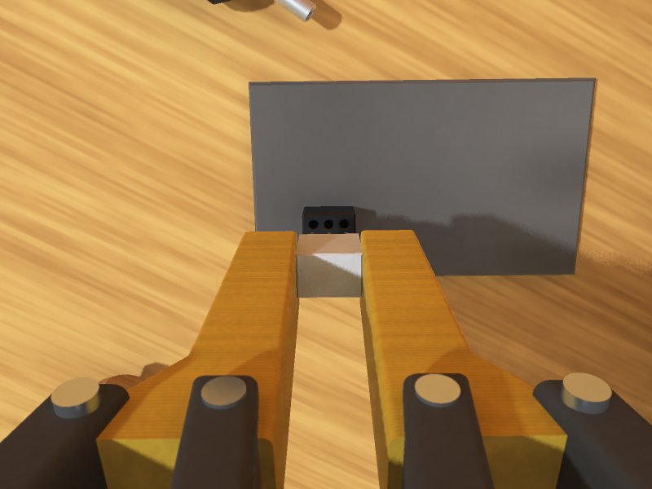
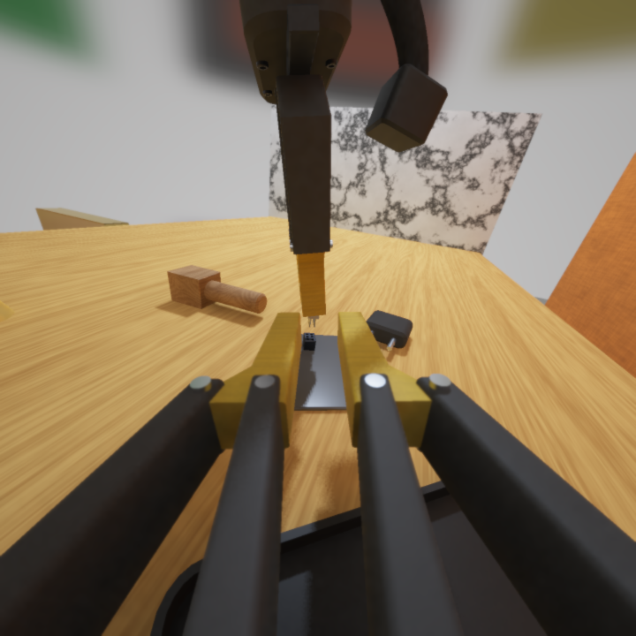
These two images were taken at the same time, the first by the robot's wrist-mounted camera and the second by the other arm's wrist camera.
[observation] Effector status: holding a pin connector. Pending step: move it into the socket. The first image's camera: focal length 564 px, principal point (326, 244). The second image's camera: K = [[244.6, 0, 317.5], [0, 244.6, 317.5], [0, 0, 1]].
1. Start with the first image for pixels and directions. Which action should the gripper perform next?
It's lined up and straight, so guide it straight in.
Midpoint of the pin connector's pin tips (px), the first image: (329, 243)
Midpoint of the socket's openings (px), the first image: (329, 232)
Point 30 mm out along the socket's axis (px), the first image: (329, 272)
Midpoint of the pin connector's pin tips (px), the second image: (311, 324)
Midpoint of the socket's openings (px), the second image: (309, 336)
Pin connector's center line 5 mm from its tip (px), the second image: (312, 318)
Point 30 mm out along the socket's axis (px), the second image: (314, 300)
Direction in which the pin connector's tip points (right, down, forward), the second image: [-0.12, 0.88, 0.45]
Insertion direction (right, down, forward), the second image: [-0.12, 0.88, 0.45]
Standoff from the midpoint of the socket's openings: 10.6 mm
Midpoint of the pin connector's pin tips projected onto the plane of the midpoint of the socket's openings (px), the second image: (309, 336)
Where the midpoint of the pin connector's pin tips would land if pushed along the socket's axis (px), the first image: (329, 231)
